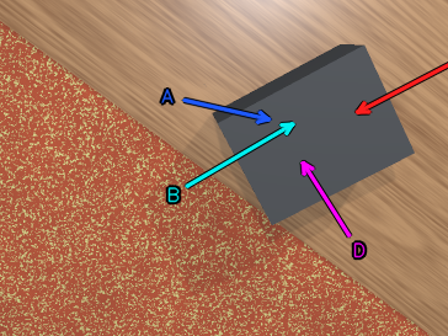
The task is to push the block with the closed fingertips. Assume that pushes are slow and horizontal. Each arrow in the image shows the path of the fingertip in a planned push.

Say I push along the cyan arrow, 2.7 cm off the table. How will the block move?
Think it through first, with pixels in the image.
The push goes from [187, 186] to [292, 124].
In the image, it goes mostly right.
The center of mass is at [307, 131].
The push's line passes above the center of mass.
Pushing right, above the center of mass, turns it clockwise.
Answer: It slides, and turns clockwise by about 15° (seen from above).
